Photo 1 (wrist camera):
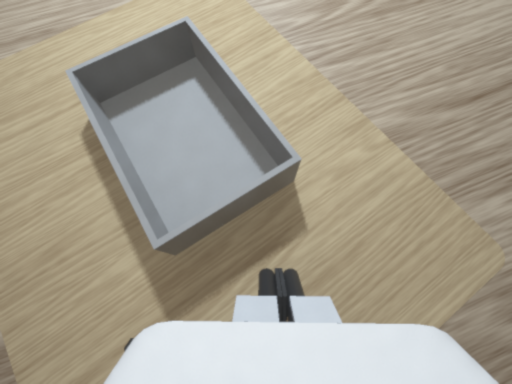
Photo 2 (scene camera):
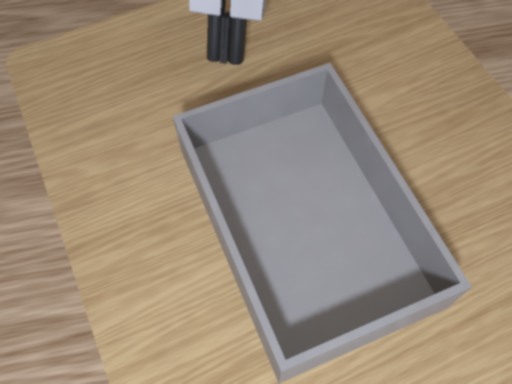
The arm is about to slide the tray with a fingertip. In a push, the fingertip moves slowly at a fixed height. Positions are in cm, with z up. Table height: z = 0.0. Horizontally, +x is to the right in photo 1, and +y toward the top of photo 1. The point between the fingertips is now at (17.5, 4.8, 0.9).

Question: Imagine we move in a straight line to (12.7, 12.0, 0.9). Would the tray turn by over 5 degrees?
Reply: No

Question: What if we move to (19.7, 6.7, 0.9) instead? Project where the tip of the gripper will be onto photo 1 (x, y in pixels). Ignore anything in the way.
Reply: (309, 249)
